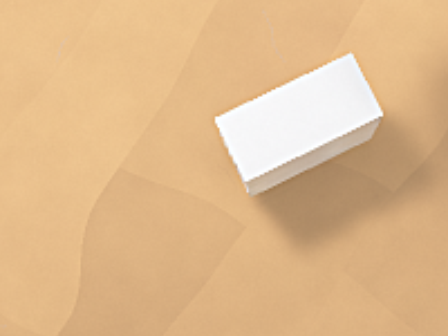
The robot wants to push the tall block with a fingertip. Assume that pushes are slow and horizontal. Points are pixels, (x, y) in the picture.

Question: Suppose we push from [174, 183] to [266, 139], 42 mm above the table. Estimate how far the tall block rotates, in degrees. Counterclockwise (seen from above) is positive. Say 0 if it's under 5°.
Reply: 0
